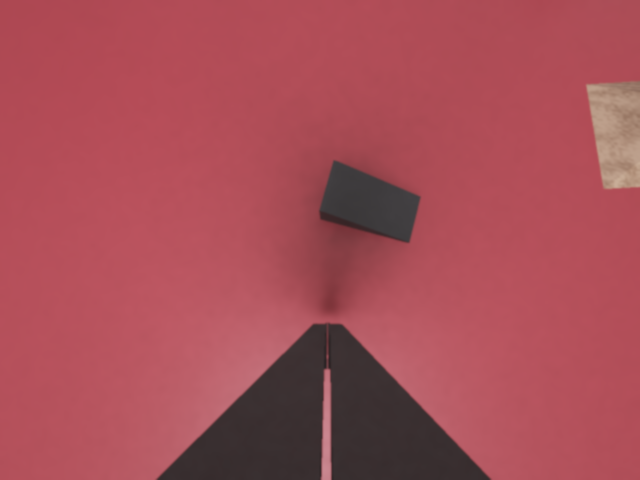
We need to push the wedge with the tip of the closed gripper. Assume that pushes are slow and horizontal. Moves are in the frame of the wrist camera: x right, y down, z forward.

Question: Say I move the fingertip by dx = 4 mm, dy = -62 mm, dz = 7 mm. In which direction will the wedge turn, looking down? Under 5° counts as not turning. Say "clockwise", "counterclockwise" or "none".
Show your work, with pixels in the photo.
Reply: The push goes from (327, 327) to (335, 194).
In the photo, it goes mostly up.
The center of mass is at (360, 202).
The push's line passes left of the center of mass.
Pushing up, left of the center of mass, turns it clockwise.
Answer: clockwise
